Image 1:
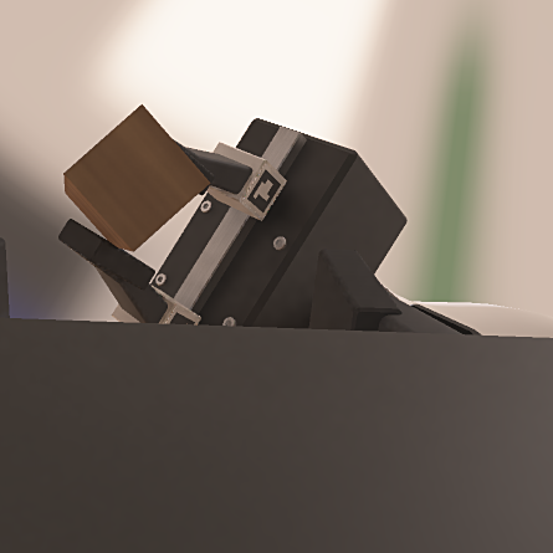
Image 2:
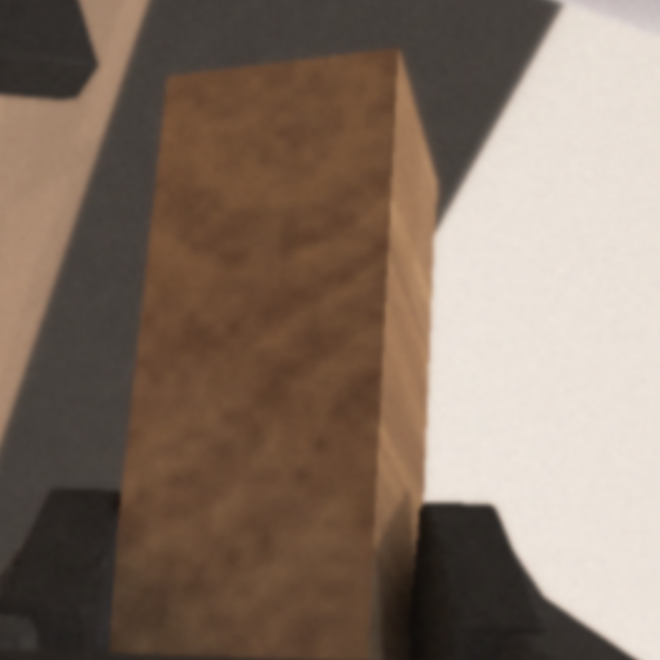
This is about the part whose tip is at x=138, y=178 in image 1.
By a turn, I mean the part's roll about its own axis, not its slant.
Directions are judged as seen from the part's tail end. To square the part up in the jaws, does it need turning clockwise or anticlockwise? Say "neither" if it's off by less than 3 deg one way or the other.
clockwise
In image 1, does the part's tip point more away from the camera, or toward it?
toward
